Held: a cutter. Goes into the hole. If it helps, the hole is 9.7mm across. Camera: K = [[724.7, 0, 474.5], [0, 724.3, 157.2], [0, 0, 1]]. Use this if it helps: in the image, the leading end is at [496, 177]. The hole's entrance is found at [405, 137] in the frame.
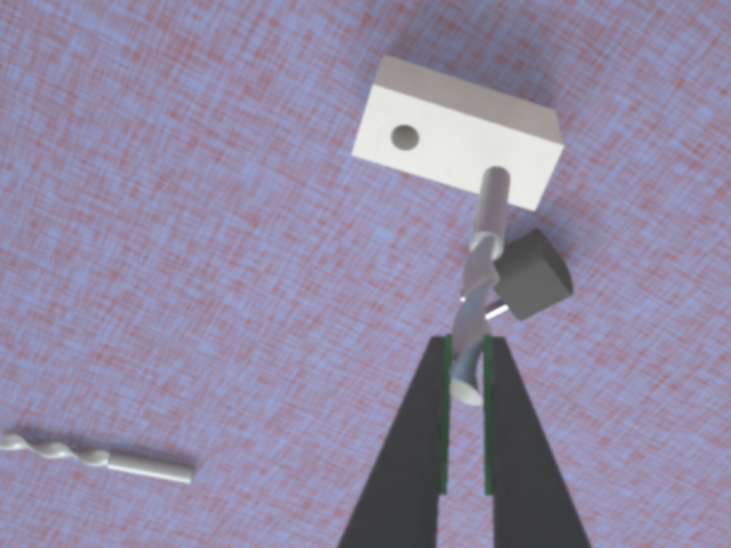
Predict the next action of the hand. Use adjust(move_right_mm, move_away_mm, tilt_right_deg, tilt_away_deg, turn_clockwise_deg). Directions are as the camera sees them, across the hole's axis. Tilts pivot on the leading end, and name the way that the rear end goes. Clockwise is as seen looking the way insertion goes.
adjust(-28.7, 7.3, 6, 4, 0)
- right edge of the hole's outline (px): [419, 139]
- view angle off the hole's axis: 26°
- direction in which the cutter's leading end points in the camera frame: [0.09, -0.39, 0.92]
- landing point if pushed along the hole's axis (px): [494, 124]
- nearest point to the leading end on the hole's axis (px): [393, 192]
